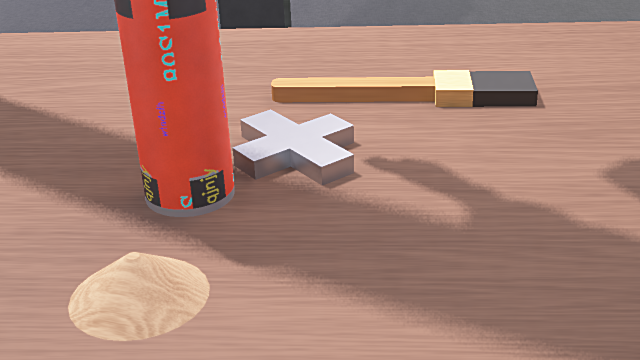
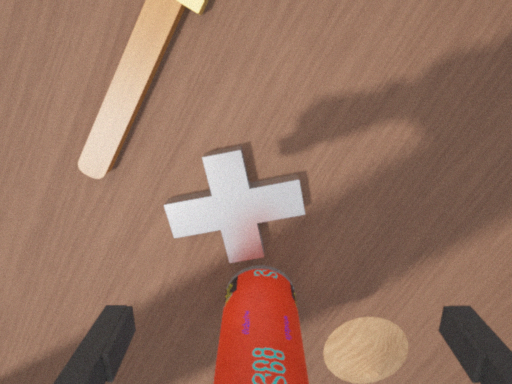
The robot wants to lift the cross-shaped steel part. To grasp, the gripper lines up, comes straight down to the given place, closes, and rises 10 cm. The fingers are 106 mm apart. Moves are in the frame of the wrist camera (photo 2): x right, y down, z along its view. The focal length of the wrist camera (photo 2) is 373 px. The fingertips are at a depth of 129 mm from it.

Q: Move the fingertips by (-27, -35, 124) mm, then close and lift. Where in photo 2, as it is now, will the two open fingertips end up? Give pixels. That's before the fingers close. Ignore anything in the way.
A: (155, 205) and (310, 205)

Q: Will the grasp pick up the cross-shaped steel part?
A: Yes.
